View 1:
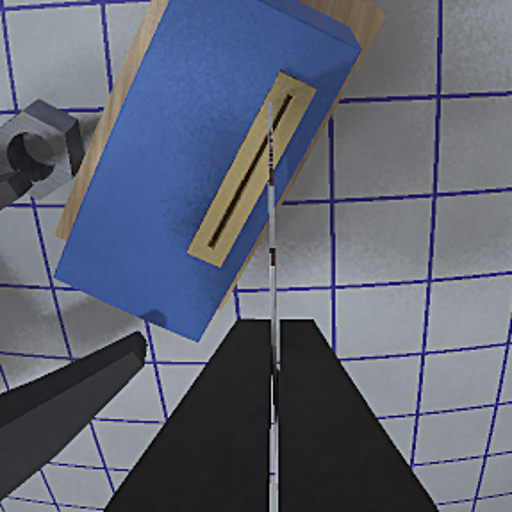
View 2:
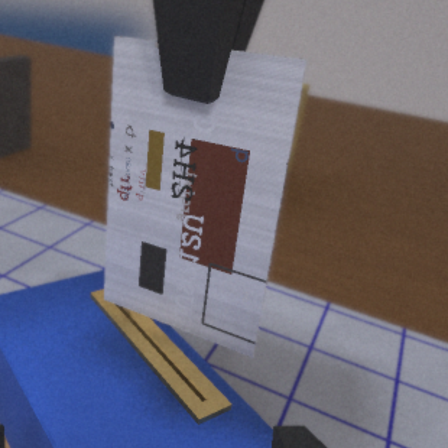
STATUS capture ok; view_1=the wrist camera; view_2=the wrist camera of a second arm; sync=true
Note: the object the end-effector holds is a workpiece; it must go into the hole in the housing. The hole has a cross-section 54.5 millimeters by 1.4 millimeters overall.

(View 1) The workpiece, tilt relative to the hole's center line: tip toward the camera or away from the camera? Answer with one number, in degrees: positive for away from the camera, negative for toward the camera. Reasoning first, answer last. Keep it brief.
If it were straight, the workpiece would be seen about 25° from end-on
It's seen about 23° from end-on
Its rear end leans 25 - 23 = 2° toward the camera, so its tip points away from the camera
Final answer: 2
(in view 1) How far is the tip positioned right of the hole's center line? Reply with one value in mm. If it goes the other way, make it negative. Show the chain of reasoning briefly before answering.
Tip at [271, 192], hole at [247, 176]
Gap along the axis ≈ 3.3 mm
Pushed straight in, it lands at [271, 187]
Its miss has a component of 24.9 px right
Scale that way ≈ 3.43 px/mm
Offset = 24.9 / 3.43 = 7.3 mm
Final answer: 7.3
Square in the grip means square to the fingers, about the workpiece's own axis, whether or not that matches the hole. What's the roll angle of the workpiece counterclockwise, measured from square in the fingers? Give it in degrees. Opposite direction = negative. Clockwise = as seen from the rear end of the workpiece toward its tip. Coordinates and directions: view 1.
1
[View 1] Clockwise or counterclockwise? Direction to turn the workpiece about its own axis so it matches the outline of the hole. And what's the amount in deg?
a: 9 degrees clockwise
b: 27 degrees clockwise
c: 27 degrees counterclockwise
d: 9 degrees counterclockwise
b
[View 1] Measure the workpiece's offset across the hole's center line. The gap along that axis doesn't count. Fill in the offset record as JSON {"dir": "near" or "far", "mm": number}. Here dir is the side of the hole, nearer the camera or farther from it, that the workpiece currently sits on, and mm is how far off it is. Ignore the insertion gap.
{"dir": "far", "mm": 2.8}
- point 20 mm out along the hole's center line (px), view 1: [243, 207]
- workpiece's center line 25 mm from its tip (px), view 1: [272, 230]
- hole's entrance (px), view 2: [152, 341]
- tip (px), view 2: [173, 326]
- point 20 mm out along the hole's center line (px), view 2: [158, 288]
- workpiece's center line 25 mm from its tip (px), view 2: [180, 257]
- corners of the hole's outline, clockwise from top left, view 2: [110, 297], [114, 297], [204, 396], [200, 397]
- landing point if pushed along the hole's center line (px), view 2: [172, 334]
